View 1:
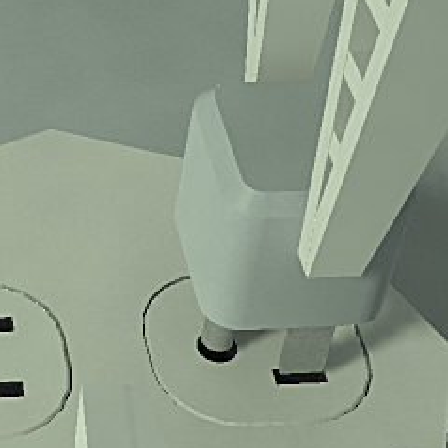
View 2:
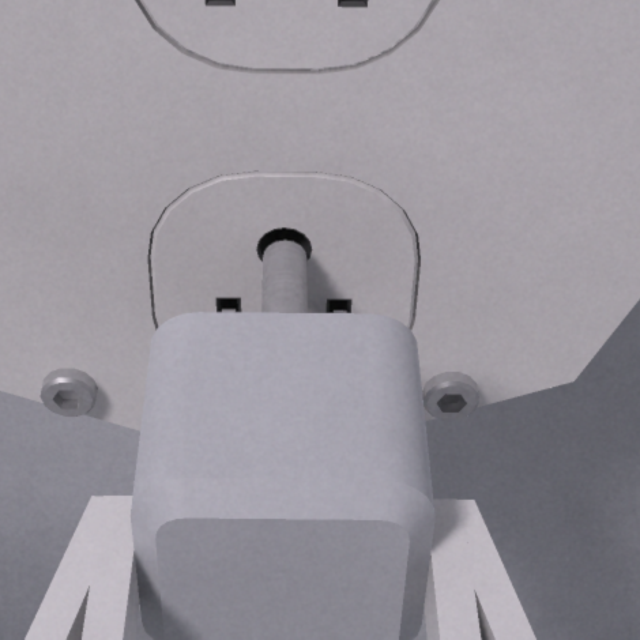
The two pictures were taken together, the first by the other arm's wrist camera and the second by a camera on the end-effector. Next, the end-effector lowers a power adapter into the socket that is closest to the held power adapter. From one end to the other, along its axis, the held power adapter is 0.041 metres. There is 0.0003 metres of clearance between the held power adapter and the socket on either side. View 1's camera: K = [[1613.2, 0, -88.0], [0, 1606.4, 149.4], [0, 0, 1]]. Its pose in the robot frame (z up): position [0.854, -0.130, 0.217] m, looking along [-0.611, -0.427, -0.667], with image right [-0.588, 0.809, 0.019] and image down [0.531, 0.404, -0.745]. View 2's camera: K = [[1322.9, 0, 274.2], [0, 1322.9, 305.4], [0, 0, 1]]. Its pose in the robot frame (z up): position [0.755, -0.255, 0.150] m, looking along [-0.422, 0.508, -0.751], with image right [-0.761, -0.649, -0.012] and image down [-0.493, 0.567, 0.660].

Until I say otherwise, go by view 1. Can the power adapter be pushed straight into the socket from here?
Yes. It's lined up and straight, so push it straight in.
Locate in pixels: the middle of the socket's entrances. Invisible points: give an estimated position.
(255, 345)
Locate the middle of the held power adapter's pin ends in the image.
(255, 339)
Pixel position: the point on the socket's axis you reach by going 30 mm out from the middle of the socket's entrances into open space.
(290, 200)
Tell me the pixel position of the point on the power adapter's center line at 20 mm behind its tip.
(278, 245)
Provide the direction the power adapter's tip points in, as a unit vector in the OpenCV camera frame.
[-0.02, 0.75, 0.67]
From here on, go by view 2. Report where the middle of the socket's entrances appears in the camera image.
(283, 289)
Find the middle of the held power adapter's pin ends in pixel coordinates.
(284, 295)
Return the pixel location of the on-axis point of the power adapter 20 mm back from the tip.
(283, 423)
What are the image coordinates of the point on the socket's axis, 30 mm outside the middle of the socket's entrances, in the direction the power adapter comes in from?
(282, 491)
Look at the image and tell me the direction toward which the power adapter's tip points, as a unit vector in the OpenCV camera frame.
[0.01, -0.66, 0.75]
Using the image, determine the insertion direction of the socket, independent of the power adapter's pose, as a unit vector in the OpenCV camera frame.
[0.01, -0.66, 0.75]
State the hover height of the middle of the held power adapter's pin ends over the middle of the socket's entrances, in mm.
1
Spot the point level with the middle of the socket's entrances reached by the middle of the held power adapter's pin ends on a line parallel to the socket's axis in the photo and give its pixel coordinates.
(284, 288)
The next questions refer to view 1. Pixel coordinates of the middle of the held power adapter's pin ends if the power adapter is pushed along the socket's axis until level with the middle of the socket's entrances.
(254, 344)
